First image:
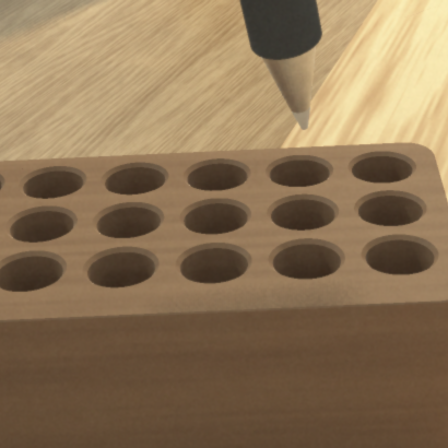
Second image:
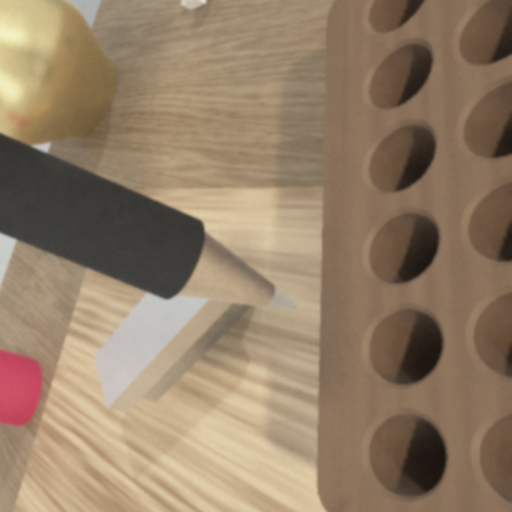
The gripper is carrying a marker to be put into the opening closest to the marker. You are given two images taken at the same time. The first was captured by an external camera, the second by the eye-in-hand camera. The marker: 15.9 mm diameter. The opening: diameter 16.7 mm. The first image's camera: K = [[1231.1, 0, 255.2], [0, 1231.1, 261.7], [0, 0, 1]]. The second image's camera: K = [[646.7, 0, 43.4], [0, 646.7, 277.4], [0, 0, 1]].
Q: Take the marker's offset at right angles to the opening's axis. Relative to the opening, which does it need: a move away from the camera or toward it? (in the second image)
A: away
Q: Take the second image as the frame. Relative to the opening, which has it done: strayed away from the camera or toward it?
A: toward
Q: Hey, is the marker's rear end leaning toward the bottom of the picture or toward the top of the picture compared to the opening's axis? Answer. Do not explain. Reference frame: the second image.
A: up
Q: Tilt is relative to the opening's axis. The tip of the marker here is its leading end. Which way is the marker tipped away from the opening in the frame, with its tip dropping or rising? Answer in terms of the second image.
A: dropping
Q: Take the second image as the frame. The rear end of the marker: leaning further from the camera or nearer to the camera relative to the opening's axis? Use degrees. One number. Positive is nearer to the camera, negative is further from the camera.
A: -14
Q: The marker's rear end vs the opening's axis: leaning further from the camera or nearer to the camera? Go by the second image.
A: further
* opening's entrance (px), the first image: (306, 258)
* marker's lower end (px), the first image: (304, 127)
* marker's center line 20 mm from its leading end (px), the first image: (289, 56)
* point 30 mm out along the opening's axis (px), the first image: (303, 148)
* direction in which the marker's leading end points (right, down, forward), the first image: [0.19, 0.71, 0.68]
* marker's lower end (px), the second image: (294, 306)
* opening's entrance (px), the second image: (400, 345)
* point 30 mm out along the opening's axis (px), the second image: (302, 311)
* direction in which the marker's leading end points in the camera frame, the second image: [0.91, 0.36, 0.19]
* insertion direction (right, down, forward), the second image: [0.87, 0.27, 0.41]
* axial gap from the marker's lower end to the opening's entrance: 34.3 mm
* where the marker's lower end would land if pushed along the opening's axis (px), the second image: (409, 346)
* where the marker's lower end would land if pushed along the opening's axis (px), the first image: (308, 254)
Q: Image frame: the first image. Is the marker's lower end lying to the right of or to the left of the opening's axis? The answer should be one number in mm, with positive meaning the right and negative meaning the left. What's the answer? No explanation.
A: +0.4
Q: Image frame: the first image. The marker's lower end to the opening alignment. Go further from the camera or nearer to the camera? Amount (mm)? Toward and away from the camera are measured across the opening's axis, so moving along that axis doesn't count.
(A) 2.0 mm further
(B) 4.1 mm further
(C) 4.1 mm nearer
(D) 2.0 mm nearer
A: D
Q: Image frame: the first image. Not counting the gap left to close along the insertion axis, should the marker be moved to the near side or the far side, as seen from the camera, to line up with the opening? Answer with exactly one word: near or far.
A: near
